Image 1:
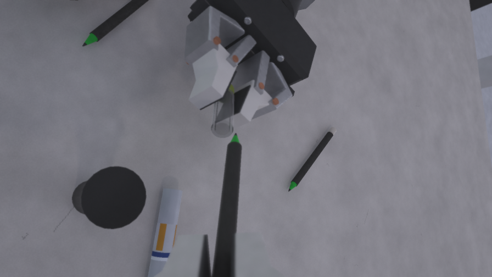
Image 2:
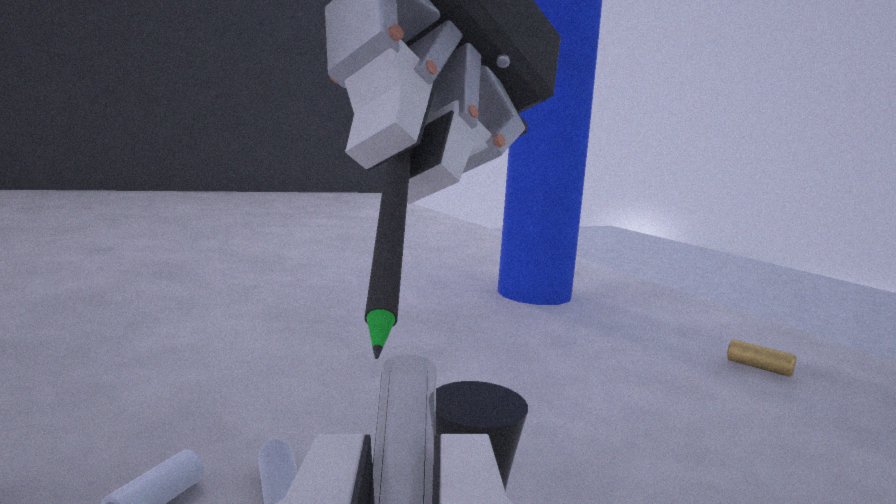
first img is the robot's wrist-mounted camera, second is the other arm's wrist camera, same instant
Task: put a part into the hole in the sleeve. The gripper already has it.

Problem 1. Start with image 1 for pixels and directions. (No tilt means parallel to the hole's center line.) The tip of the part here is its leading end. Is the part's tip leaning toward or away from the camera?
It's leaning toward the camera.
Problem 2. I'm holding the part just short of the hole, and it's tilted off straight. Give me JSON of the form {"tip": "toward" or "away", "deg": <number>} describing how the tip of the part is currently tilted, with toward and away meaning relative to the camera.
{"tip": "toward", "deg": 3}
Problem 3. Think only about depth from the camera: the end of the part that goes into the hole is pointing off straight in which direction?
Toward the camera
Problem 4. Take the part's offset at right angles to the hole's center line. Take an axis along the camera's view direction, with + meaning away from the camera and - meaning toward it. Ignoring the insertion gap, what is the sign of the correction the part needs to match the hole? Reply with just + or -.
-
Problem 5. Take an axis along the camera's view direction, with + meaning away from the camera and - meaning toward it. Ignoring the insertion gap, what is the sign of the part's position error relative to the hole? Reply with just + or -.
+
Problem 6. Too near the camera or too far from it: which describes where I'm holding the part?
Too far from it.
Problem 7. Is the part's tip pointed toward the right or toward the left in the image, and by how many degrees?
Toward the right, 3°
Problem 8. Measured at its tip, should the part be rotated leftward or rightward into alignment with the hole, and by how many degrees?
Leftward, 3°
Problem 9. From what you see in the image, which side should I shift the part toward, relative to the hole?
The left
